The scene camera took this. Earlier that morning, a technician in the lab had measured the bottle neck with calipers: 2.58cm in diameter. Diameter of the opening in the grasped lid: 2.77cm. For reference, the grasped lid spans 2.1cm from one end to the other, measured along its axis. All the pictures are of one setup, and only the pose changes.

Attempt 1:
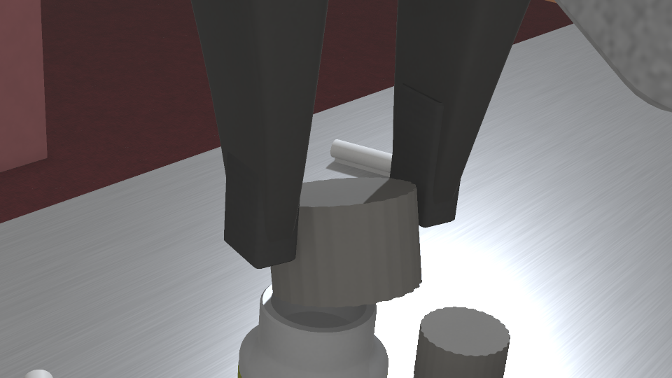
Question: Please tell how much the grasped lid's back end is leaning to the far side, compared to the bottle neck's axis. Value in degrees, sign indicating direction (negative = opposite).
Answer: 14

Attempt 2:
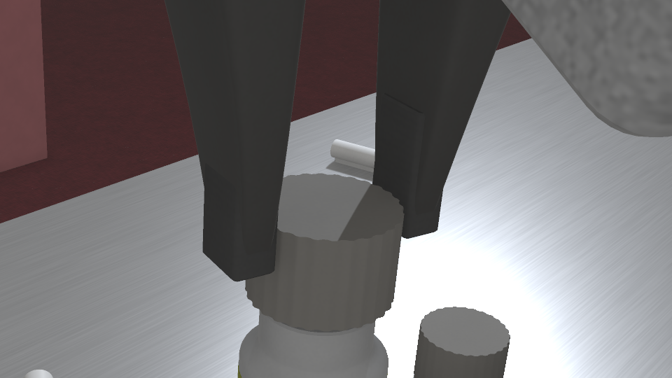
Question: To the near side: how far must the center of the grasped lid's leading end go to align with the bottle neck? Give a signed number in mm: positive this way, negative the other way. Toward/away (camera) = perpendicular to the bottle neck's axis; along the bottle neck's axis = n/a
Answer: 0.0
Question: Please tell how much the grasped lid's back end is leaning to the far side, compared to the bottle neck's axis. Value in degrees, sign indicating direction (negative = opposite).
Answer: 0

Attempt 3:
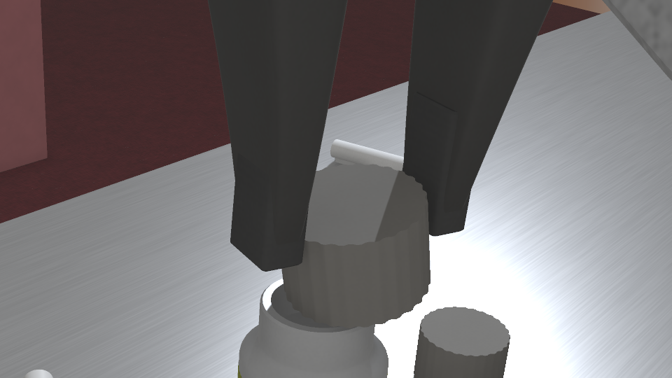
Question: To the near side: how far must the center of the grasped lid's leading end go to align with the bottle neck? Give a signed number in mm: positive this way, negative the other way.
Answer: 4.3
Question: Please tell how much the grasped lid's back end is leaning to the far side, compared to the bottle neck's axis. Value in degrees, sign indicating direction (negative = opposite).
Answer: -7

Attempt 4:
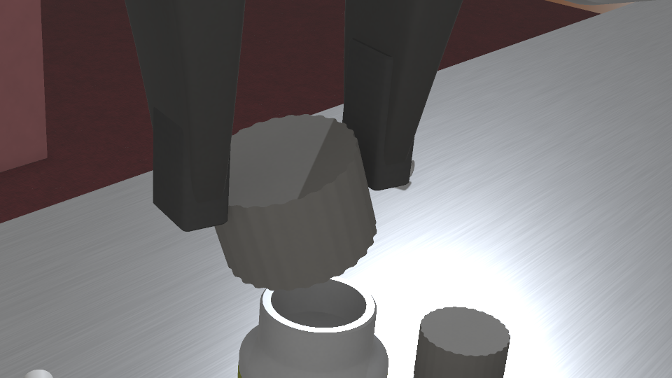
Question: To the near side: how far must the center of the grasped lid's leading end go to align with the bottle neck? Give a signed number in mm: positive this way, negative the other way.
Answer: -2.2
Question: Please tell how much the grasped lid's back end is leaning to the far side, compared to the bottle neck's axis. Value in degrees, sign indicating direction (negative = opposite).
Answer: -11

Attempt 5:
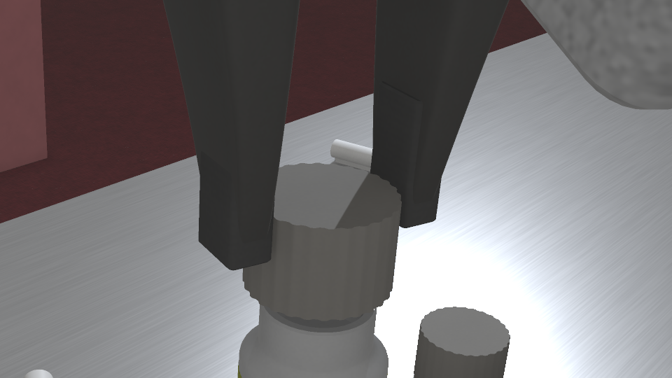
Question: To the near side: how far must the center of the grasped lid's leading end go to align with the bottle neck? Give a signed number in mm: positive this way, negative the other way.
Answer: -0.6
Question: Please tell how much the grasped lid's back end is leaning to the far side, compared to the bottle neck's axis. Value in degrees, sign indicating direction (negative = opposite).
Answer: 0

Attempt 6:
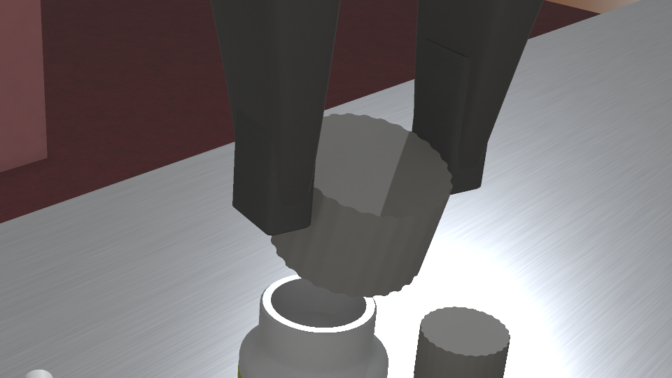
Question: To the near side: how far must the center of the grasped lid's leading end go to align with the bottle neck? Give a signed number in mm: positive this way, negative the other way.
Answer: -5.8
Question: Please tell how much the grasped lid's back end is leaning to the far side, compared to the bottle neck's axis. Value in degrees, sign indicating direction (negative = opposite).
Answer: -13

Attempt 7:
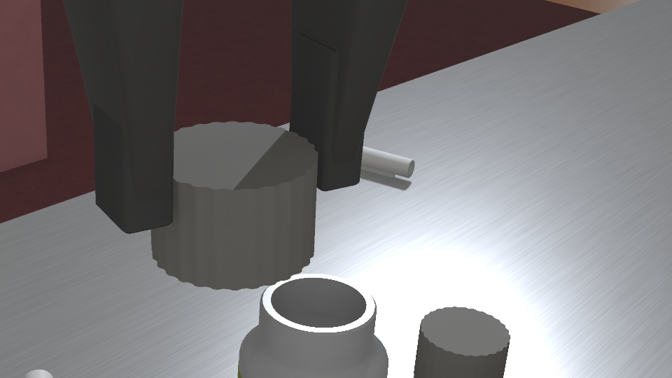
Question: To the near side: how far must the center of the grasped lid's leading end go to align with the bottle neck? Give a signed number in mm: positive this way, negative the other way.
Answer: -11.0
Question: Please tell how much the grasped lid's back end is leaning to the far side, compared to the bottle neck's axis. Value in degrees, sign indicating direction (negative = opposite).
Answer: -1
